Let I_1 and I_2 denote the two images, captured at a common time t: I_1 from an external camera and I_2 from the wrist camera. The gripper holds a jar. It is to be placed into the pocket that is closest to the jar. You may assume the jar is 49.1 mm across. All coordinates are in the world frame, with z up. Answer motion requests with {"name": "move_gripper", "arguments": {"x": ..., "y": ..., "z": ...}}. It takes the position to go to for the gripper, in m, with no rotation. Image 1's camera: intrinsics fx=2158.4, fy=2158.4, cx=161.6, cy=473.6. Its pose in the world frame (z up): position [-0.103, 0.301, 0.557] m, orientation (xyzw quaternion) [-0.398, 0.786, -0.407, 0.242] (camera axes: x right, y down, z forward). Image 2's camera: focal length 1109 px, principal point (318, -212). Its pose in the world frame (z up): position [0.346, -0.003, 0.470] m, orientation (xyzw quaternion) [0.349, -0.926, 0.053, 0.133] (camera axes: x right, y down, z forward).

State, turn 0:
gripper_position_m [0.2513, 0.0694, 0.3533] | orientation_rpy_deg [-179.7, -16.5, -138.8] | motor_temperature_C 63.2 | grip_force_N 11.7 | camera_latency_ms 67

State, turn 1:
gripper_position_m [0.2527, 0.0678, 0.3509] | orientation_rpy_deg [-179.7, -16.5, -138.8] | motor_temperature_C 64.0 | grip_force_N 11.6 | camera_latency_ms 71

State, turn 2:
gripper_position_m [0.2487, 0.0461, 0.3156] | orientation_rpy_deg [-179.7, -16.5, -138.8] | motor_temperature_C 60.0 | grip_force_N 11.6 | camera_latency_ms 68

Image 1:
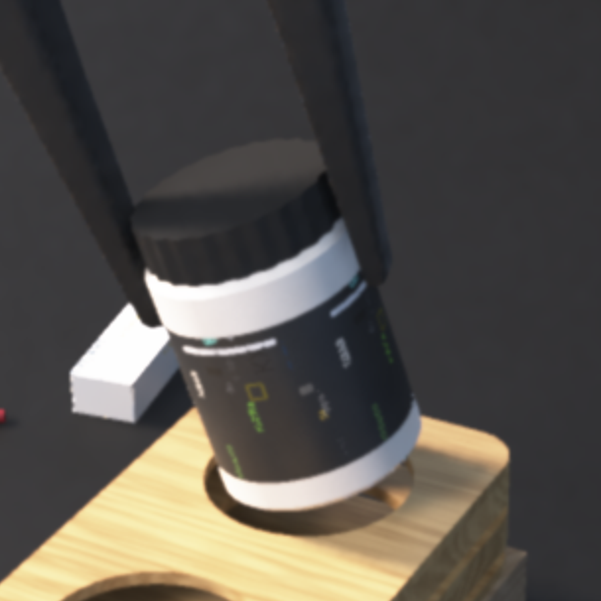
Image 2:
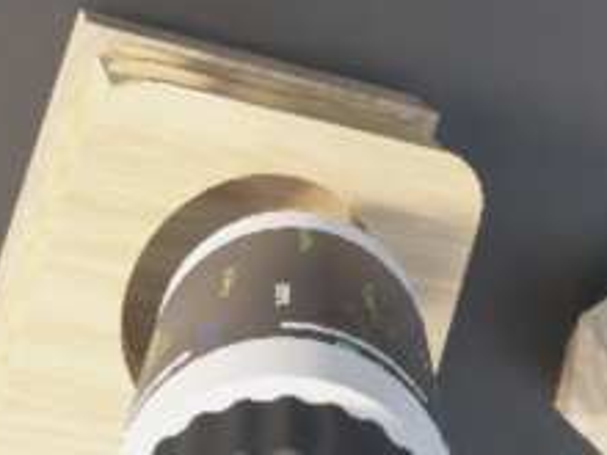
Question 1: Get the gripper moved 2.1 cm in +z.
{"name": "move_gripper", "arguments": {"x": 0.2487, "y": 0.0461, "z": 0.3366}}
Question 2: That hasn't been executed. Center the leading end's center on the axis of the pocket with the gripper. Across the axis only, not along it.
{"name": "move_gripper", "arguments": {"x": 0.2540, "y": 0.0471, "z": 0.3156}}
